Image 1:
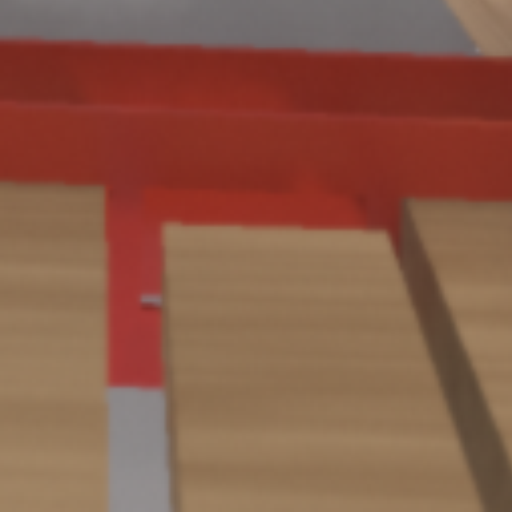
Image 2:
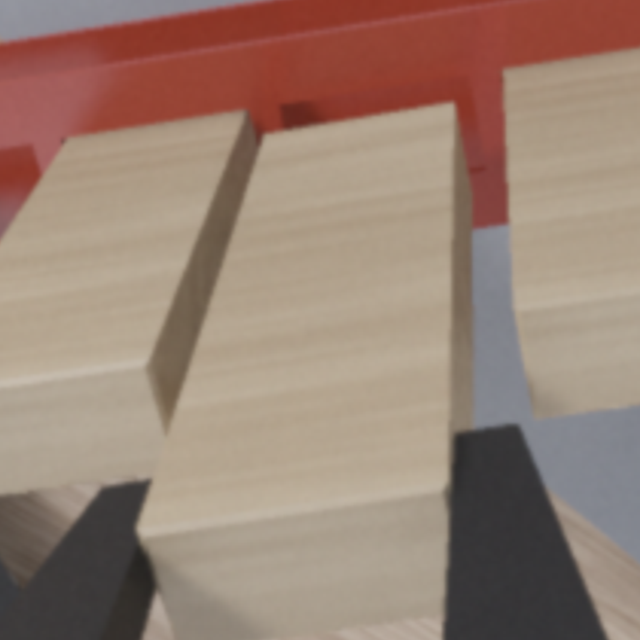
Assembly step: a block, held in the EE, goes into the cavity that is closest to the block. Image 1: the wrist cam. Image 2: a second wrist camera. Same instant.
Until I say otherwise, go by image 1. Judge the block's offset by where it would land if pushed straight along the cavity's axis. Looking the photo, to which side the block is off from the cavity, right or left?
Right
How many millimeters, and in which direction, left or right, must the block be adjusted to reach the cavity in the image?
1.4 mm, left
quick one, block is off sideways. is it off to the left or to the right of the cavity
to the right
